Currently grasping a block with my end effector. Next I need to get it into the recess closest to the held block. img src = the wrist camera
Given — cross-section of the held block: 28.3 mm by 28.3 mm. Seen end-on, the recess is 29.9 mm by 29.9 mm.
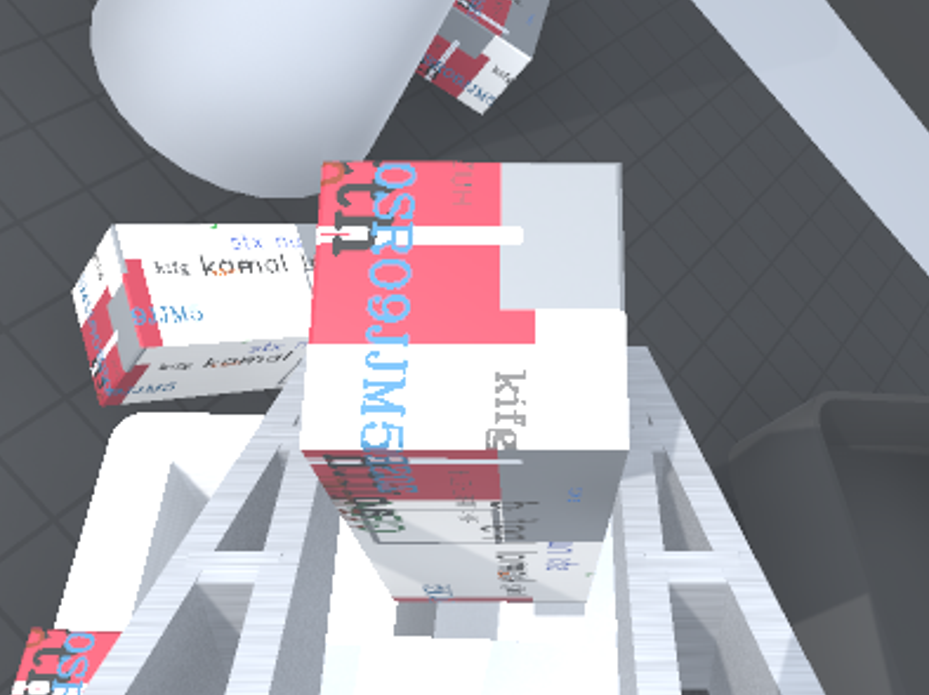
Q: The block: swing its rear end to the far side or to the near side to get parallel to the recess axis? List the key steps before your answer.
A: If it were straight, the block would be seen about 27° from end-on
It's seen about 14° from end-on
Its rear end leans 27 - 14 = 13° to the near side, so its leading end points to the far side
=> Far side

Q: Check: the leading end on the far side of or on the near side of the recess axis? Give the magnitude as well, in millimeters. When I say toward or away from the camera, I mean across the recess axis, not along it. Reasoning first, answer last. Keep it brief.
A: Leading end at (492,508), recess at (495,551)
Gap along the axis ≈ 15.9 mm
Pushed straight in, it lands at (498,553)
Its miss has a component of 2.0 px to the near side
Scale that way ≈ 5.65 px/mm
Offset = 2.0 / 5.65 = 0.4 mm
=> 0.4 mm to the near side

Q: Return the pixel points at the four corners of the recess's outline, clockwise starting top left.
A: (414,467), (589,473), (583,644), (392,636)

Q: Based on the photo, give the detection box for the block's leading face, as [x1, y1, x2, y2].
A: [398, 422, 583, 599]

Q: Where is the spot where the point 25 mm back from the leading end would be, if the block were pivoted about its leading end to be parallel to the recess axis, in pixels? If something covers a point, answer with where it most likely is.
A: (481,425)
